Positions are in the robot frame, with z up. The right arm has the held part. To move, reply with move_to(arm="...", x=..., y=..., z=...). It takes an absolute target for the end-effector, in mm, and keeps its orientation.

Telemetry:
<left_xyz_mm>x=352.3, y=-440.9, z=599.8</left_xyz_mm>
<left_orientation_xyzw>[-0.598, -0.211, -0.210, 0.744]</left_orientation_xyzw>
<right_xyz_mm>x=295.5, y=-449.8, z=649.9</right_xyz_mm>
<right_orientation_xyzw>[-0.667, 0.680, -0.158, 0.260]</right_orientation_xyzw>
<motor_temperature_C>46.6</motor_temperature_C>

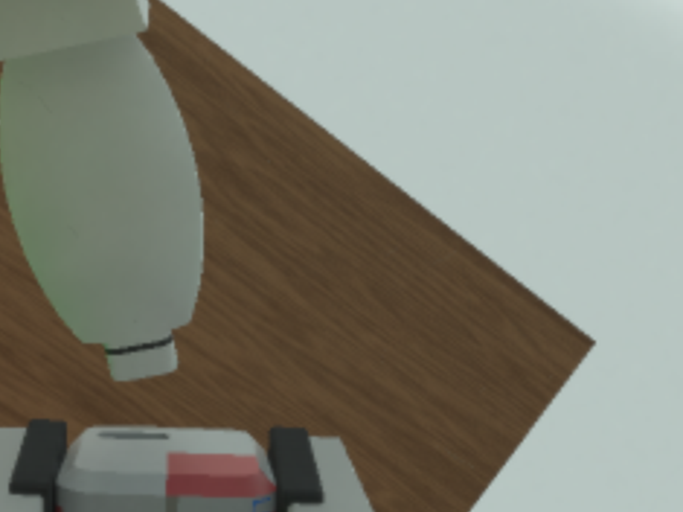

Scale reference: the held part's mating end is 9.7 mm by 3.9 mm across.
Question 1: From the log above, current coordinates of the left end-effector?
x=352.3, y=-440.9, z=599.8

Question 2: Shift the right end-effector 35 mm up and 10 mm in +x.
move_to(arm="right", x=305.5, y=-449.8, z=684.9)
